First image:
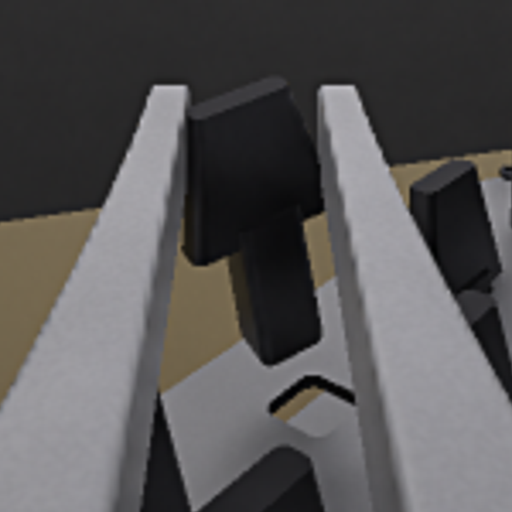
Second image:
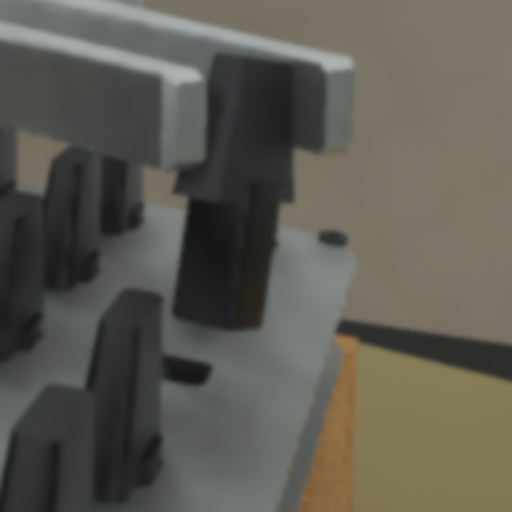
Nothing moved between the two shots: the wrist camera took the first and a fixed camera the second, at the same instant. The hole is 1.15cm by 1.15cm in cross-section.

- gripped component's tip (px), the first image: (281, 335)
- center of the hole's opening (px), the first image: (314, 404)
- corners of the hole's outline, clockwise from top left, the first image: (260, 409), (310, 371), (368, 399), (320, 441)
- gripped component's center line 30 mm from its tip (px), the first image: (247, 150)
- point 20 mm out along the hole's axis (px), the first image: (304, 266)
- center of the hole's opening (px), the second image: (170, 368)
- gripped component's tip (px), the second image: (216, 323)
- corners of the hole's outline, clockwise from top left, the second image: (139, 349), (215, 364), (202, 388), (123, 372)
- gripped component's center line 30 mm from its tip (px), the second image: (246, 116)
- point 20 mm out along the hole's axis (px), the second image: (186, 236)
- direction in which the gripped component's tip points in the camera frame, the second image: [-0.14, 0.99, 0.03]
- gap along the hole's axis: 8.0 mm
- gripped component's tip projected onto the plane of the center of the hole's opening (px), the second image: (209, 375)
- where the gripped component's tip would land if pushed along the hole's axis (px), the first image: (285, 389)

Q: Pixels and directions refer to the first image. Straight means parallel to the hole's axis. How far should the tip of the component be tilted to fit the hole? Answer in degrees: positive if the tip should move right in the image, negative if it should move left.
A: -6°

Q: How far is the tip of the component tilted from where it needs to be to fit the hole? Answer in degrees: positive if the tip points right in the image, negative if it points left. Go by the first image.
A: +6°

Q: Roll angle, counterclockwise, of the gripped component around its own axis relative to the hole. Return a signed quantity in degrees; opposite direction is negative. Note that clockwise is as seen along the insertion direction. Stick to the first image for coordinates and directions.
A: -22

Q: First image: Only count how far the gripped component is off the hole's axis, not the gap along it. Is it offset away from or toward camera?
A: Away

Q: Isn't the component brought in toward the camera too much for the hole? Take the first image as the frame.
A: No

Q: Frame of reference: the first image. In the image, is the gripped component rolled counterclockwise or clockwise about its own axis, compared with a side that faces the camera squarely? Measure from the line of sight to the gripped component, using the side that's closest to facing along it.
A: counterclockwise

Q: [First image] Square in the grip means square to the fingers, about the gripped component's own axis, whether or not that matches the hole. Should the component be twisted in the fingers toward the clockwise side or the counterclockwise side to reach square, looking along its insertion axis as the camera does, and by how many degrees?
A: the clockwise side, 25 degrees

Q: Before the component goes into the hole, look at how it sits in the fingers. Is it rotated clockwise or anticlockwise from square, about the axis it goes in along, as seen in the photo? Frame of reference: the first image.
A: It's rotated anticlockwise from square.

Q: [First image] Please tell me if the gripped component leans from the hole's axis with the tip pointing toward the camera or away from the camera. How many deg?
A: away, 7°

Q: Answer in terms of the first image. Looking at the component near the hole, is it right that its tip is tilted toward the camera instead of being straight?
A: No
